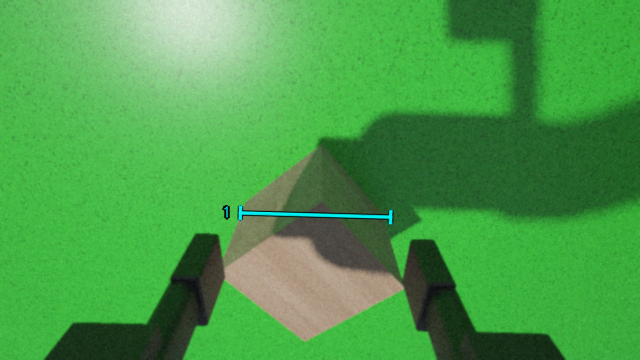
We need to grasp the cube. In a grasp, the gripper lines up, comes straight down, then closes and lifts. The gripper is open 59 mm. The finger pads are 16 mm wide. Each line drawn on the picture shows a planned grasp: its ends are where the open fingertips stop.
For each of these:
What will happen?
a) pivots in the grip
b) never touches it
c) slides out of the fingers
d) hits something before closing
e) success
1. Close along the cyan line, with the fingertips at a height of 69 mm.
b
